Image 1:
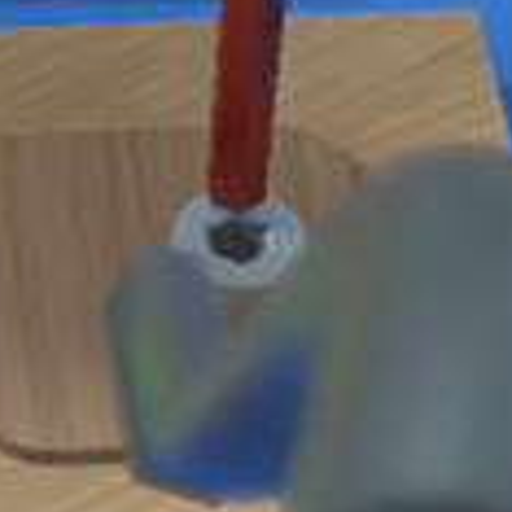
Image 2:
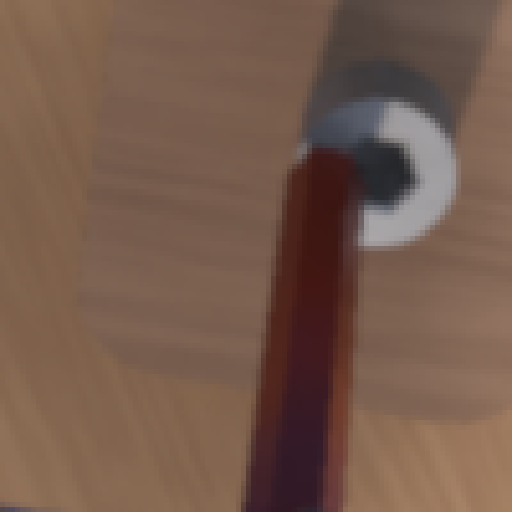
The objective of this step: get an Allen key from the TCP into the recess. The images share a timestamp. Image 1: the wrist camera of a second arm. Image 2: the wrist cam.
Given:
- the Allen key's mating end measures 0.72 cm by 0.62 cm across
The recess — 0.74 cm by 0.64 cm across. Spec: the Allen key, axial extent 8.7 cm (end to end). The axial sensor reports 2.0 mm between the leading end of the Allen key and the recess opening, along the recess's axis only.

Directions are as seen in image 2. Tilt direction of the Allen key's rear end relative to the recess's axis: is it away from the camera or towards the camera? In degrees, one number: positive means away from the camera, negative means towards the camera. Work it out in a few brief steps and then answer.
Tip at x=326, y=176
30 mm back along its center line: x=308, y=356
If it were straight, that would be at x=310, y=342
The difference has a component of 14.6 px away from the camera
At about 11.16 px/mm, that's 14.6 / 11.16 = 1.3 mm
Its rear end leans asin(1.3 / 30) = 2° that way, so its tip points towards the camera
Answer: +2
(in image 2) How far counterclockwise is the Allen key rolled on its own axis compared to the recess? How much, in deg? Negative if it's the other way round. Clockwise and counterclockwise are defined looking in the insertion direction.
0
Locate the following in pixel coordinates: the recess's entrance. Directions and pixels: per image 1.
x=239, y=237
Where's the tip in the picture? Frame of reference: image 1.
x=235, y=194
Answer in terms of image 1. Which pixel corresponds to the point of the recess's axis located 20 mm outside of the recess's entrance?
x=259, y=108
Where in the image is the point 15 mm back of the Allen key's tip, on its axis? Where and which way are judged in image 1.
x=243, y=98
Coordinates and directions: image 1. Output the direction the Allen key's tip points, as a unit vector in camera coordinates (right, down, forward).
[0.05, 0.57, 0.82]
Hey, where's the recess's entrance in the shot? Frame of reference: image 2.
x=375, y=174
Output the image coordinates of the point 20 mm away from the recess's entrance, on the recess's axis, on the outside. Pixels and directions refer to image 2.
x=371, y=278
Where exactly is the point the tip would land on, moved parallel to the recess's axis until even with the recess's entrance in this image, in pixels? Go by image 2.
x=327, y=167
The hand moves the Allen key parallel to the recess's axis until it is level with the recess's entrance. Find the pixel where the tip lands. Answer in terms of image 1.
x=233, y=206
